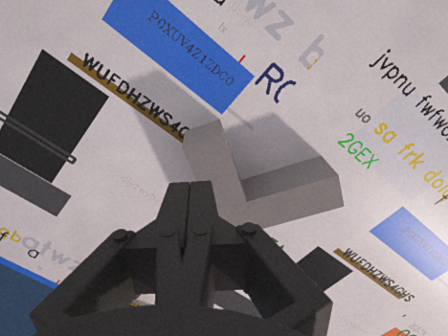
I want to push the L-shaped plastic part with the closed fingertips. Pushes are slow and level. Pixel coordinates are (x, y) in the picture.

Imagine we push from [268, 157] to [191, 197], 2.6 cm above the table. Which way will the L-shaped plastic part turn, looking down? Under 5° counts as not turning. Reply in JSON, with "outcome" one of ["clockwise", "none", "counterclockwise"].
{"outcome": "counterclockwise"}

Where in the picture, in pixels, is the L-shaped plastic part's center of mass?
[251, 186]

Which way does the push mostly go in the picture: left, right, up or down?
left
